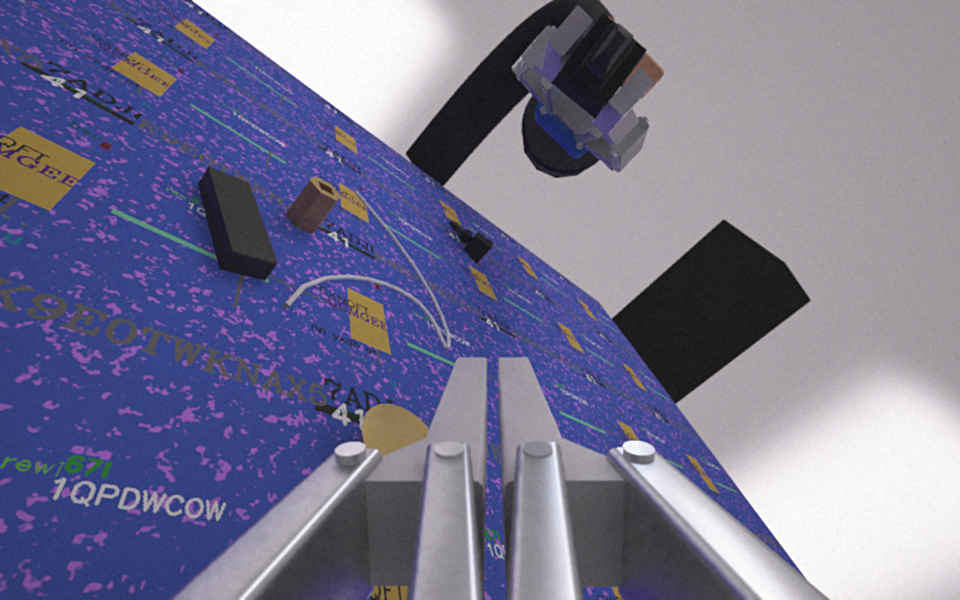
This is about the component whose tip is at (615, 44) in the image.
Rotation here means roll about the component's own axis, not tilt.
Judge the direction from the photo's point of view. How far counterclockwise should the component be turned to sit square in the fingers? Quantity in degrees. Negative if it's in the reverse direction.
-5
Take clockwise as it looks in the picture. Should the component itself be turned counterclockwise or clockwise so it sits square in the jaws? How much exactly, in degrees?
5° clockwise
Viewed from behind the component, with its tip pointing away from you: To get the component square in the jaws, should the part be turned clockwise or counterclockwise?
counterclockwise
